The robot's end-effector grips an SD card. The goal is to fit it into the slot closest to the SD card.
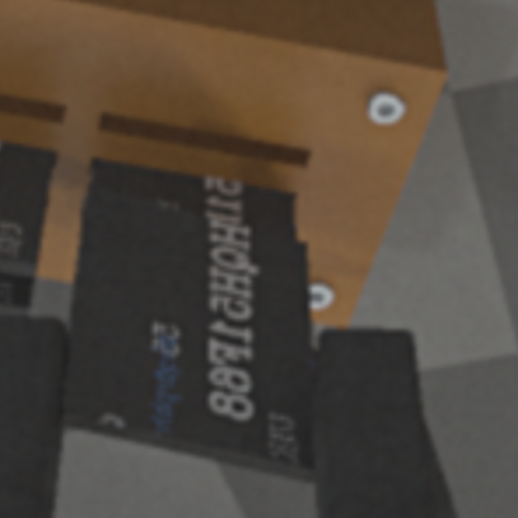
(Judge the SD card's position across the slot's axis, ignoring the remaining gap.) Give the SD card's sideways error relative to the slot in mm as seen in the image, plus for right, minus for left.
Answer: -1 mm
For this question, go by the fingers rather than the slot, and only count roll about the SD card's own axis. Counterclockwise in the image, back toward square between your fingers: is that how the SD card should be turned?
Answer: Yes
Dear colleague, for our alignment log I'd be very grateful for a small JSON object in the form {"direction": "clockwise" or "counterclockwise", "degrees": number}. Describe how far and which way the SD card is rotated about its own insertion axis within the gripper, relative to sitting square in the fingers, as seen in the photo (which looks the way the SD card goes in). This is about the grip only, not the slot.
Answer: {"direction": "clockwise", "degrees": 16}
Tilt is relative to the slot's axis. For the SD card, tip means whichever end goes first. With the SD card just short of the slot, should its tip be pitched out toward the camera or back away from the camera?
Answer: Out toward the camera
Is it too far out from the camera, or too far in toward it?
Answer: Too far in toward the camera, 3 mm.
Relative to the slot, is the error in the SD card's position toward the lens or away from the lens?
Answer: Toward the lens
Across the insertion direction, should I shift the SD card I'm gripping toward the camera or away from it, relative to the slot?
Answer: I should shift it away from the camera.
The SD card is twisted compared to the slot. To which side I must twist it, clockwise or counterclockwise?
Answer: Counterclockwise
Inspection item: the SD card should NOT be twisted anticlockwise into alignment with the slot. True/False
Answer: False
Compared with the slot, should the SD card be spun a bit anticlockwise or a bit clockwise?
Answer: anticlockwise
